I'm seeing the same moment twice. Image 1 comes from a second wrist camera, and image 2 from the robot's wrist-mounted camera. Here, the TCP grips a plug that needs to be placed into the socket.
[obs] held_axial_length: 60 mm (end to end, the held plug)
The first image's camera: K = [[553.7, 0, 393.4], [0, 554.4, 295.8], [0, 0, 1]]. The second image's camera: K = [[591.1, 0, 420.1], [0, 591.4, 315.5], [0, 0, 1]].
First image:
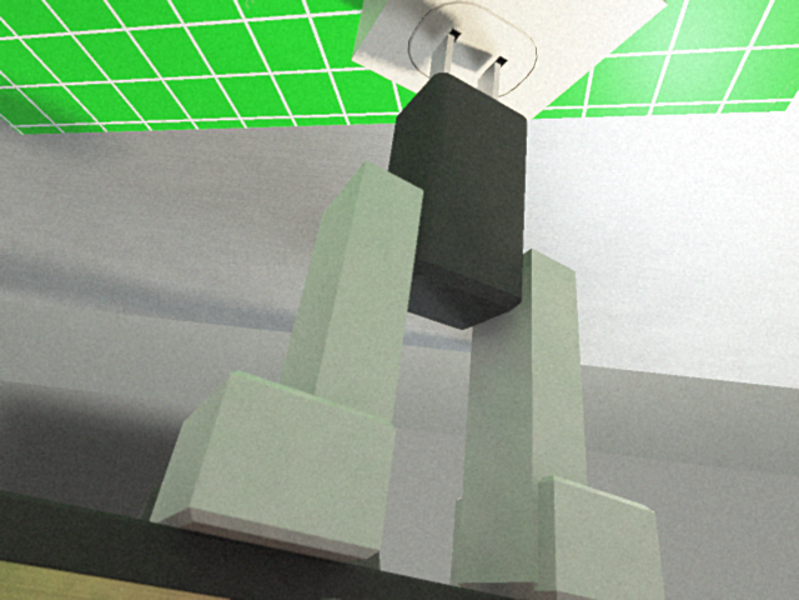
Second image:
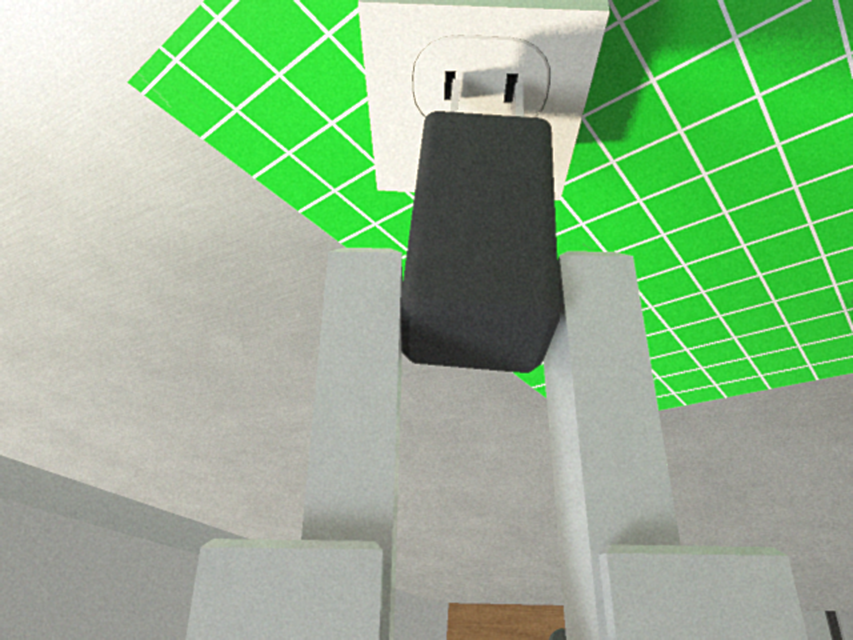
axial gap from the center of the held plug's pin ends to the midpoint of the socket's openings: 1.8 mm
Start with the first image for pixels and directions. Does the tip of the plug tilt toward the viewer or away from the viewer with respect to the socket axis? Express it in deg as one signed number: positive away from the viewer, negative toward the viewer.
0
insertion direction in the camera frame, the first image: [0.12, -0.91, 0.40]
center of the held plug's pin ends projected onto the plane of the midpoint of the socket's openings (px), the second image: (486, 88)
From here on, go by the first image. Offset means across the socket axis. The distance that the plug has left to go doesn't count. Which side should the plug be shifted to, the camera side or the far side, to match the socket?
The far side, 0.9 mm.
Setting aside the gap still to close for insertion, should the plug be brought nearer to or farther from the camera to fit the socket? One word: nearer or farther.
farther
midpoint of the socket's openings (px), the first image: (471, 55)
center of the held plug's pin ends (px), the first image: (466, 57)
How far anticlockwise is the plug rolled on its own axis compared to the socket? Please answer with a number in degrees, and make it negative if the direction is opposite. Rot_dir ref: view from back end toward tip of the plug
-2
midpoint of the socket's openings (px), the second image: (480, 87)
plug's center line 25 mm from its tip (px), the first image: (458, 147)
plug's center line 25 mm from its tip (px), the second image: (482, 180)
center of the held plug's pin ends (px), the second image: (486, 93)
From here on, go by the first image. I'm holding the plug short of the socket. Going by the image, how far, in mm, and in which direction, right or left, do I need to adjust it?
1.1 mm, right
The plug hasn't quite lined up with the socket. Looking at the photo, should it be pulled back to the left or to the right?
It should be pulled back to the right.
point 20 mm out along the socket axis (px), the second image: (476, 153)
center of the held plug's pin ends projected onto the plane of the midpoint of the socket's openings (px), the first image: (467, 52)
